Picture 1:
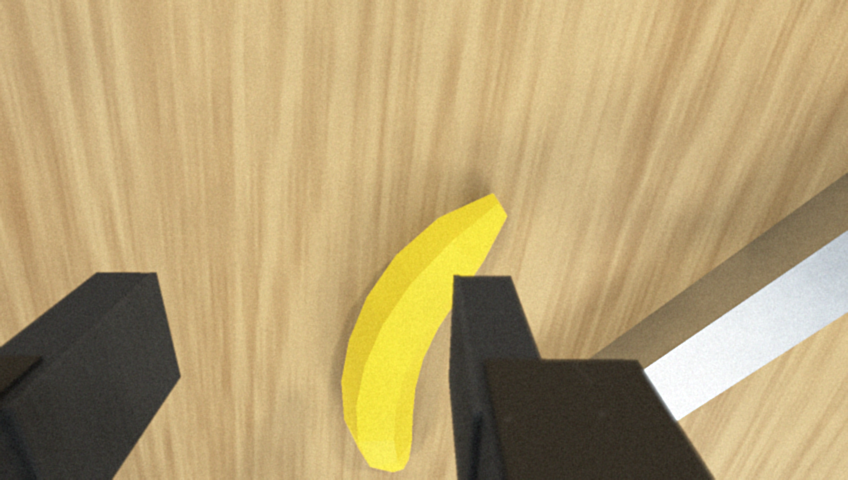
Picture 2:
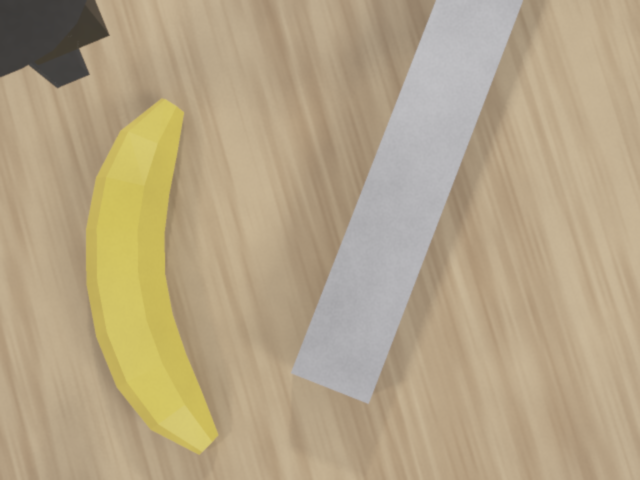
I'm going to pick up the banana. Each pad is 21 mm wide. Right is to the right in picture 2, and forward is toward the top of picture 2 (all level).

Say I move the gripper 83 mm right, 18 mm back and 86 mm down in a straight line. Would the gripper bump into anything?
Yes.
